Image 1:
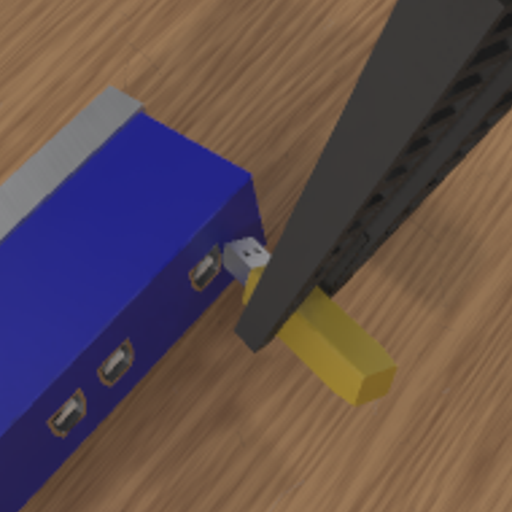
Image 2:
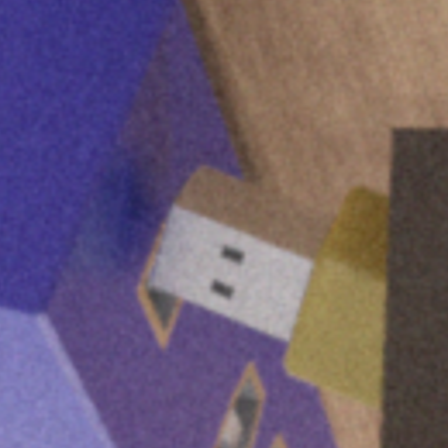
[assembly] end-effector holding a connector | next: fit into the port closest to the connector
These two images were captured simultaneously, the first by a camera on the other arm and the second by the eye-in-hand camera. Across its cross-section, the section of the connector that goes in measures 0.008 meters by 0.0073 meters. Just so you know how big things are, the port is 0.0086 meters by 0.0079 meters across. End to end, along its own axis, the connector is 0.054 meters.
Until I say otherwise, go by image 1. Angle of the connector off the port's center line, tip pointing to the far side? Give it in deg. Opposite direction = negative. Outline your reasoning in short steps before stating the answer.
If it were straight, the connector would be seen about 62° from end-on
It's seen about 54° from end-on
Its tail end leans 62 - 54 = 8° to the near side, so its tip points to the far side
So: 8
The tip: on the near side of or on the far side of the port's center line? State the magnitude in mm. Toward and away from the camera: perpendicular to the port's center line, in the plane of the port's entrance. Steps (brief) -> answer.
Image 1: tip at (234, 251), port at (206, 270)
Image 2: tip at (175, 216), port at (171, 265)
Let g be the gap along the axis, d the offset away from image 1's camera, and s the offset downward in image 1
s ≈ -7.4 mm
In image 1 it looks 3.5 mm out along the axis: 0.88 g + 0.47 d + 0.01 s = 3.5
In image 2 it looks -3.7 mm across the axis (down is positive): -1.0 d - 0.03 s = -3.7
Solving: g = 2.0 mm, d = 3.9 mm
So: Far side, 3.9 mm
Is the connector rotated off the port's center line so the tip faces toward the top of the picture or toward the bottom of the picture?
Up
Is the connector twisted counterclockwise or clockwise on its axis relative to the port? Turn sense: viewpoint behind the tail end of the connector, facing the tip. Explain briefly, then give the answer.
Across its tip, its midline runs from (231, 263) to (238, 239)
Matched to the port, that would run from (237, 260) to (232, 242)
So it's rolled about 28° clockwise
So: Clockwise
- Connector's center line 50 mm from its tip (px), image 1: (365, 376)
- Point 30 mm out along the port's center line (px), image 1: (305, 328)
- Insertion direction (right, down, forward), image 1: [-0.83, -0.47, 0.30]
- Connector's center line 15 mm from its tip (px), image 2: (353, 289)
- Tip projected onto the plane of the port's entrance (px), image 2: (152, 211)
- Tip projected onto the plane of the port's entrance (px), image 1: (228, 247)
